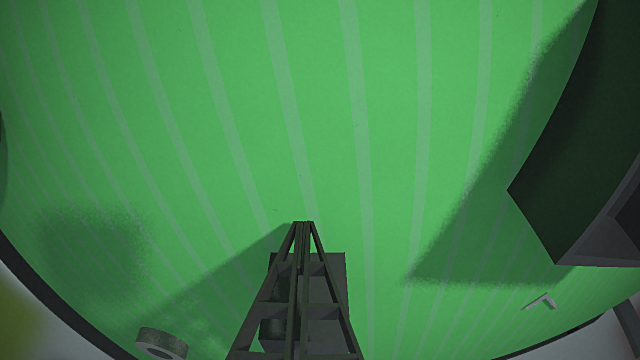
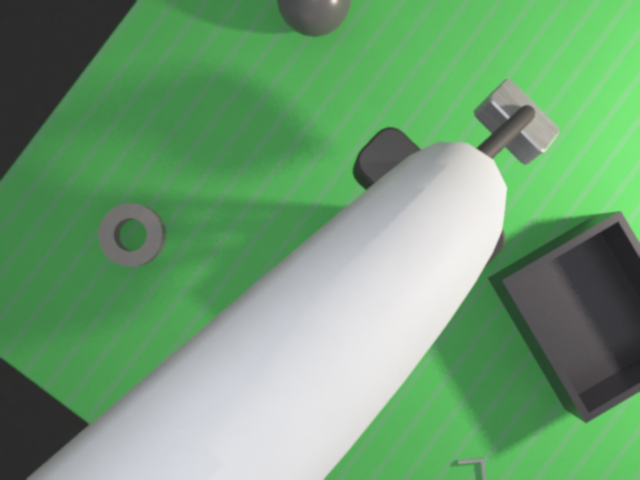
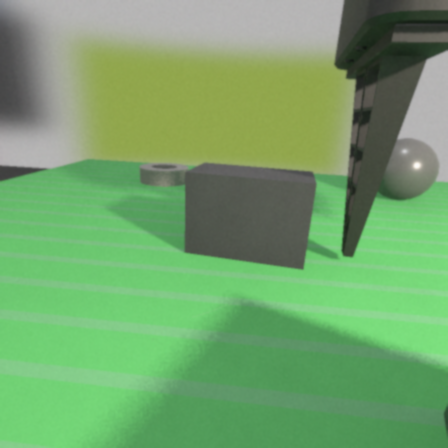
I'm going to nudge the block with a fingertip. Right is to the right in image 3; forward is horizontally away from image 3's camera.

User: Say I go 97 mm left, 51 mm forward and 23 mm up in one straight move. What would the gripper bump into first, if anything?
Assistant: The block
